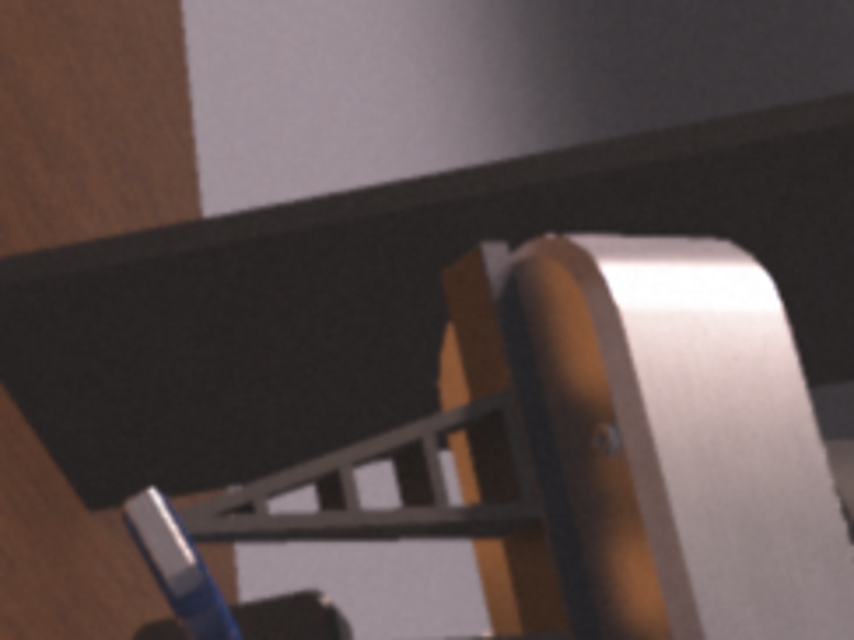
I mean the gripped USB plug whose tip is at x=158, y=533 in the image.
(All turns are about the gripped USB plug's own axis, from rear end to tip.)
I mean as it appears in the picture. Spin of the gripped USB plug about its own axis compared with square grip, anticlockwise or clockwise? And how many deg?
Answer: Anticlockwise, 20°
